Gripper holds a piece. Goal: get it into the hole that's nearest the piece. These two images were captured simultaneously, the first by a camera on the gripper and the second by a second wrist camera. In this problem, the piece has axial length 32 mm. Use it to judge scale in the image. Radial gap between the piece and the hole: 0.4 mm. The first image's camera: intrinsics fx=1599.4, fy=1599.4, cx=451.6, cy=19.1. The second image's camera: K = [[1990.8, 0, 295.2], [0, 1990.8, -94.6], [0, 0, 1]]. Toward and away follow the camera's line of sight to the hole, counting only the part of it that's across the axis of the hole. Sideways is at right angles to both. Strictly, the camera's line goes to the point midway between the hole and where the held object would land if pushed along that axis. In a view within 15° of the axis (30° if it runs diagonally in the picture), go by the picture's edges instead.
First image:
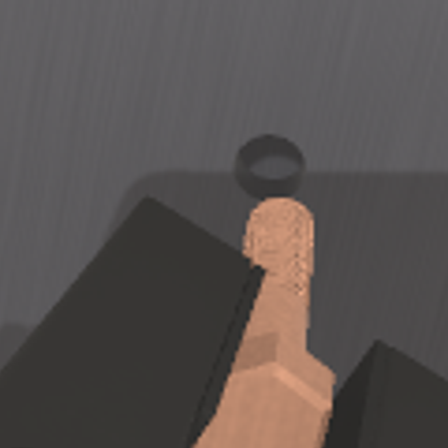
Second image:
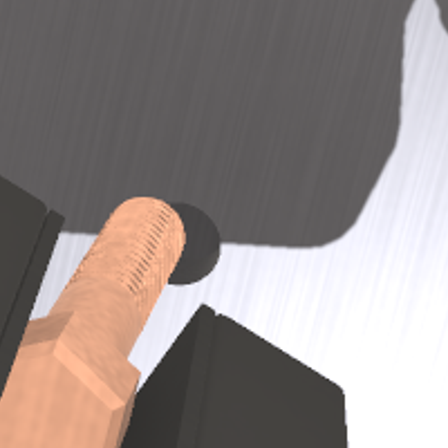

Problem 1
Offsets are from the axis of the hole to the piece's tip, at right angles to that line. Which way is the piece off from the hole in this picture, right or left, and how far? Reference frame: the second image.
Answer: Left, 2.4 mm
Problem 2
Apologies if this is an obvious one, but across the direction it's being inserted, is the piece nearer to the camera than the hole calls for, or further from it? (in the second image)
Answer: nearer
